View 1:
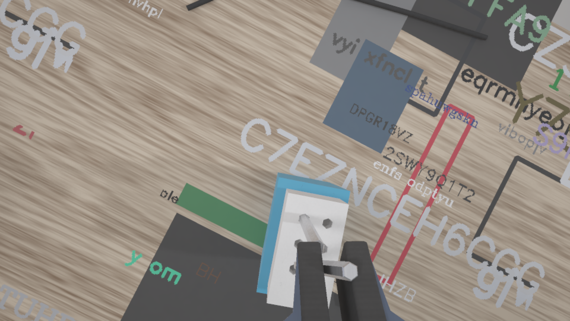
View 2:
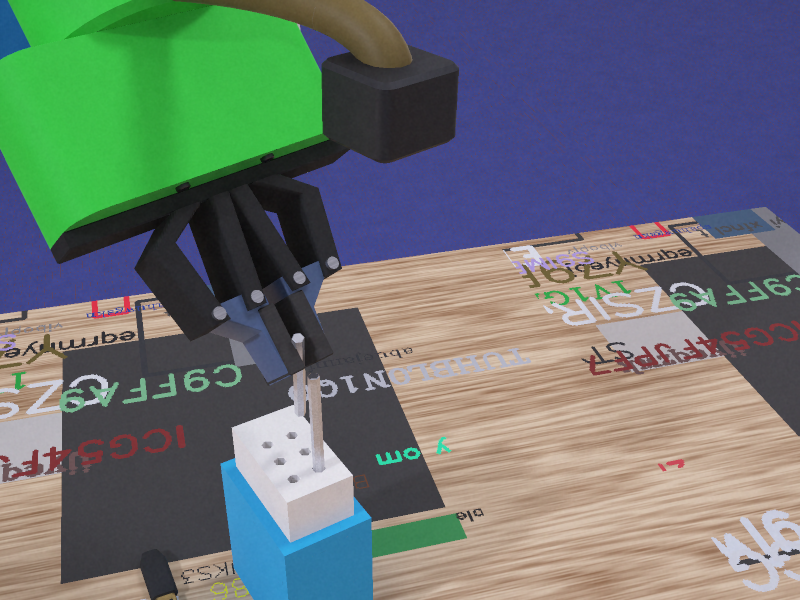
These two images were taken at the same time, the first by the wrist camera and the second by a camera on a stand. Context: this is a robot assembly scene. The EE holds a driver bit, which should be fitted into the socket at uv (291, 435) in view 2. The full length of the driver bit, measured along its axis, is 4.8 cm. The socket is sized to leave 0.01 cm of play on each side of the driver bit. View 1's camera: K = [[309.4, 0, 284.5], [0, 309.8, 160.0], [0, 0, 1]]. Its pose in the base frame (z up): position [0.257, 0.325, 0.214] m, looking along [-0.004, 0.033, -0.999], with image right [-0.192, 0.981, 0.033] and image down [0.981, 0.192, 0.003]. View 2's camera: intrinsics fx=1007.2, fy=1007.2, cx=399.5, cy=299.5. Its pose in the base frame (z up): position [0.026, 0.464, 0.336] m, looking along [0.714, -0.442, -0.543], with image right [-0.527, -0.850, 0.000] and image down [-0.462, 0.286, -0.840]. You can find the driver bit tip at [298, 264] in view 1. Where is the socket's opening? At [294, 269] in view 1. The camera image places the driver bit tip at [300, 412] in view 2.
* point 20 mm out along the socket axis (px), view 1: [297, 288]
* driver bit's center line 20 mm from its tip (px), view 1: [314, 266]
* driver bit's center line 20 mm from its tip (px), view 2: [299, 383]
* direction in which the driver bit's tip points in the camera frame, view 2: [-0.06, 0.61, 0.79]
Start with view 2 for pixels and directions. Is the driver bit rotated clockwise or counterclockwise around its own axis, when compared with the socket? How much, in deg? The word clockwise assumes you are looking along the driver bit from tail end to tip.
counterclockwise, 11°
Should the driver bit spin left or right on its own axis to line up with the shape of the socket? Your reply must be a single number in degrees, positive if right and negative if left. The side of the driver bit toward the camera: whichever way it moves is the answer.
-11
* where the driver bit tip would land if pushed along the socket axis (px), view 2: [302, 445]
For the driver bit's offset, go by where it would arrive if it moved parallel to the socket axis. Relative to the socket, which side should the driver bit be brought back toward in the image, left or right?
Left
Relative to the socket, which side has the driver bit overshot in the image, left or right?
Right
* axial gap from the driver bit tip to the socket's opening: 16.1 mm
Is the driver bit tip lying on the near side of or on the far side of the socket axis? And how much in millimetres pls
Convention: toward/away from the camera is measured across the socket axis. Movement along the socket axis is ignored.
near side, 6.6 mm
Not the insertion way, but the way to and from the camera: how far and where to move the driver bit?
6.6 mm farther from the camera
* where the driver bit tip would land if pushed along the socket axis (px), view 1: [295, 252]
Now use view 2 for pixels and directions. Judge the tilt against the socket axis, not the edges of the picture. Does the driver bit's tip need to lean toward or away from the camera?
It needs to lean toward the camera.
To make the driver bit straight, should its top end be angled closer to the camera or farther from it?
It should be angled farther from the camera.
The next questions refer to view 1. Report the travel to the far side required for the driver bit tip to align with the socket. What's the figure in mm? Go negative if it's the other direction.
7.3
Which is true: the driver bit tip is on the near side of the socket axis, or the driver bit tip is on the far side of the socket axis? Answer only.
near side
